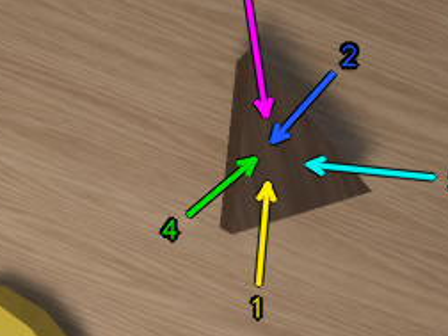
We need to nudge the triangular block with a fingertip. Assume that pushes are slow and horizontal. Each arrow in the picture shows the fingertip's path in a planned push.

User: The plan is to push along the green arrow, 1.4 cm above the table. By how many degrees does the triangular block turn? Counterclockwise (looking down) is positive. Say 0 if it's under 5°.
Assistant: 0
